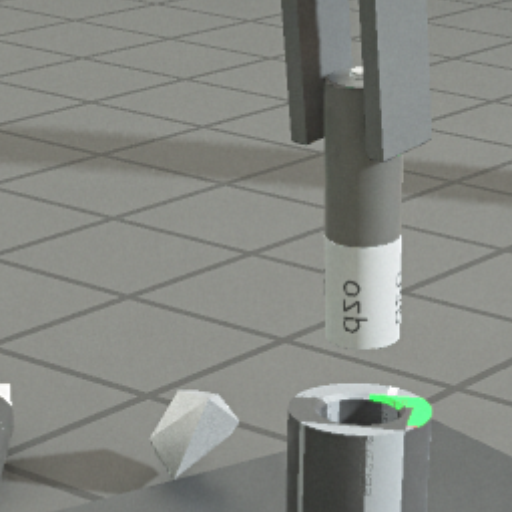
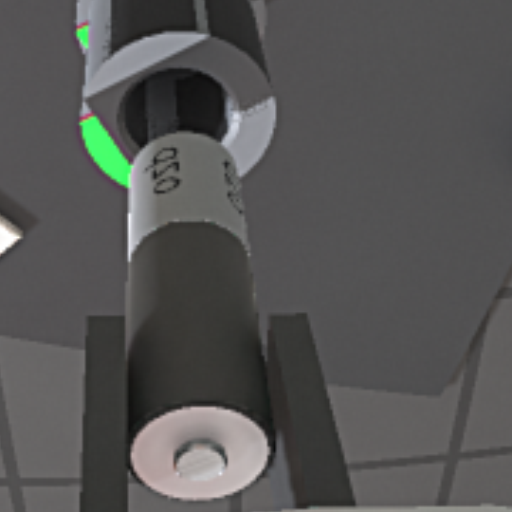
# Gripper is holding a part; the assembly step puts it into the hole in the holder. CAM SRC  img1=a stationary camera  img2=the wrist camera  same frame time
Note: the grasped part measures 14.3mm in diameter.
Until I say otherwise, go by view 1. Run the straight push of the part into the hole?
Not yet. Tilt the part's rear end 3° farther from the camera, pivoting on its leading end. Then slide it straight in.
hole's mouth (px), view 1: [359, 408]
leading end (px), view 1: [362, 336]
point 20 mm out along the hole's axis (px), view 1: [363, 309]
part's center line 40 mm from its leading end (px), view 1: [363, 131]
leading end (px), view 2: [183, 178]
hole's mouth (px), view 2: [178, 118]
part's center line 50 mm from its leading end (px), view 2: [199, 455]
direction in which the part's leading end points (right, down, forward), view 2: [0.02, -0.43, 0.90]
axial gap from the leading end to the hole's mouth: 0.015 m
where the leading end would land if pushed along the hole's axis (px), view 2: [179, 119]
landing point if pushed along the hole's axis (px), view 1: [359, 408]

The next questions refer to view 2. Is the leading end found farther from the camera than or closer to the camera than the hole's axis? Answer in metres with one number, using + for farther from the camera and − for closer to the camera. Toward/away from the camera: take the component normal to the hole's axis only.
0.000

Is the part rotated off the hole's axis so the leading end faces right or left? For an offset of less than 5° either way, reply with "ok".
ok
